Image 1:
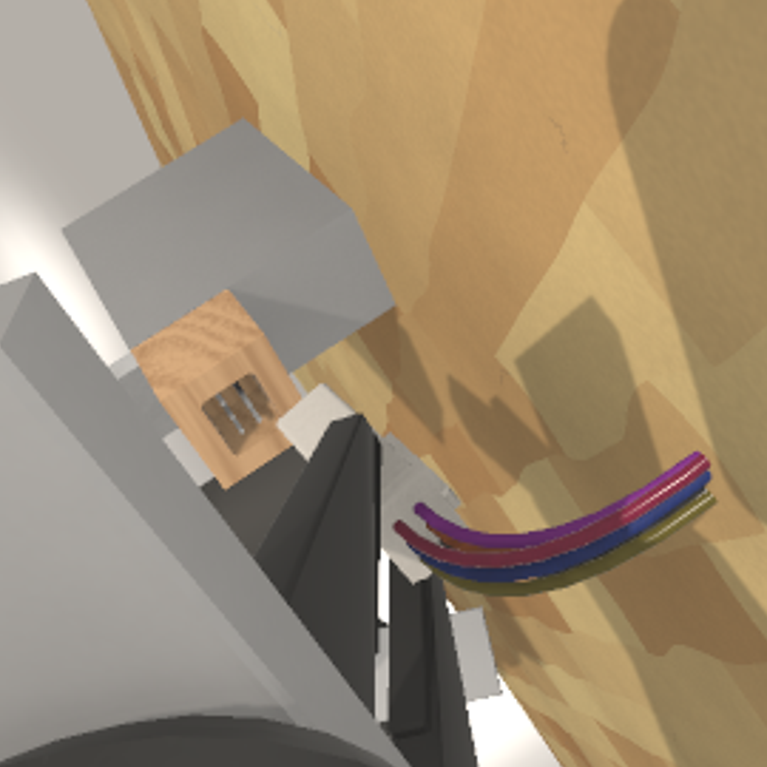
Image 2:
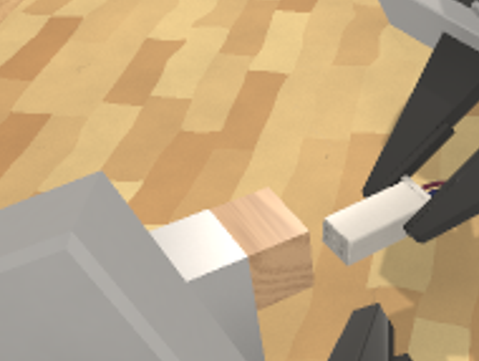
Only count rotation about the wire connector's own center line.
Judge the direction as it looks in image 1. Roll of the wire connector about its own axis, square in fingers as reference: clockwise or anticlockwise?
Anticlockwise

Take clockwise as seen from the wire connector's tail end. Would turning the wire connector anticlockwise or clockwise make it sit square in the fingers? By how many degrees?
Clockwise, 7°

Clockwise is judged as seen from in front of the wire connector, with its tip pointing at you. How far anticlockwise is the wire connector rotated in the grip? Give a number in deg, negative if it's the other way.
-7

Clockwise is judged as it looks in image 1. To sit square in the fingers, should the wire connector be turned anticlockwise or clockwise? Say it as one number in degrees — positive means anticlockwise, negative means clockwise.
-7
